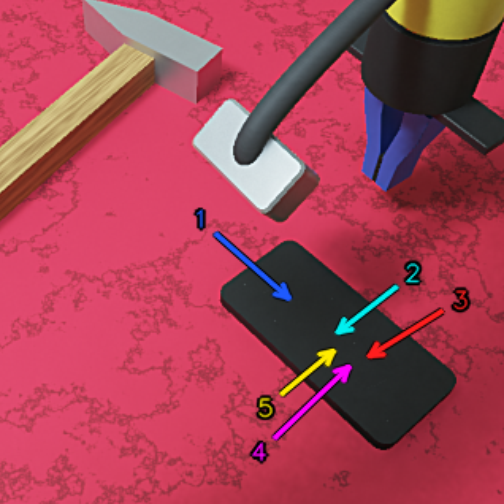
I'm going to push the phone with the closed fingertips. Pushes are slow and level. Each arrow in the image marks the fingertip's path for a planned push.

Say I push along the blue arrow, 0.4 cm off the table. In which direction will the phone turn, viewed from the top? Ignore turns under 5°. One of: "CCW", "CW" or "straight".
straight
